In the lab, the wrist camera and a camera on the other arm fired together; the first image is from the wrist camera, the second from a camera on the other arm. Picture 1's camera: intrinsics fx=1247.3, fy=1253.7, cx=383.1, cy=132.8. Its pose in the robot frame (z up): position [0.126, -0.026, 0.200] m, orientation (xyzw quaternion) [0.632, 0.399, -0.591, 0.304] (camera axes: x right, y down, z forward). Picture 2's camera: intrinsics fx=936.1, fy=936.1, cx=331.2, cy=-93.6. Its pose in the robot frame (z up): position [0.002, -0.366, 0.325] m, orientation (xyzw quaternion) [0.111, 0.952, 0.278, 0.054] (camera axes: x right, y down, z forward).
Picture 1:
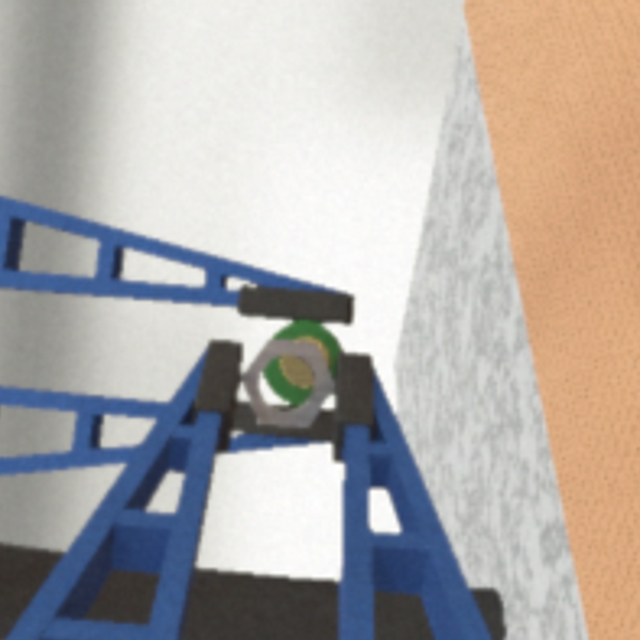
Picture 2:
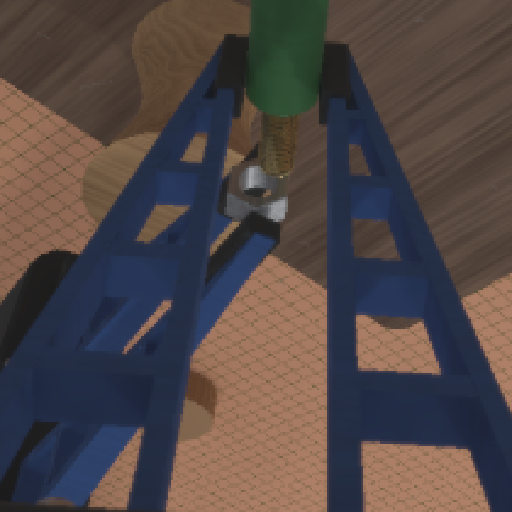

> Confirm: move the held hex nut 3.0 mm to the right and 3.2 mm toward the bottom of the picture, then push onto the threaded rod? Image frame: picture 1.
Not yet. That move goes the wrong way. Tilt the held hex nut's rear end 3 deg to the left, pivoting on its leading end. Shift the held hex nut 3.0 mm to the right and 3.2 mm toward the top of the picture. Then guide it straight on.
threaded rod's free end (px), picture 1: (305, 361)
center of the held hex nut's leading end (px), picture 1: (286, 382)
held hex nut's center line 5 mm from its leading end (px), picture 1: (287, 382)
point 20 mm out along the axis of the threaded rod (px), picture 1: (307, 360)
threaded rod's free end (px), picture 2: (276, 164)
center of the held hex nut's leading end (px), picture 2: (258, 181)
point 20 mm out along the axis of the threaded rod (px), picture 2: (270, 228)
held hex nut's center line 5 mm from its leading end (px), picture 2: (257, 196)
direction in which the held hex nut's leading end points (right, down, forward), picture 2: [0.09, -0.84, -0.54]
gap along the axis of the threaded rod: 2.6 mm
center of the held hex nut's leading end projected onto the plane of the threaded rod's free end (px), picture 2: (259, 172)
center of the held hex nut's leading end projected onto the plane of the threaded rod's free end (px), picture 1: (286, 382)
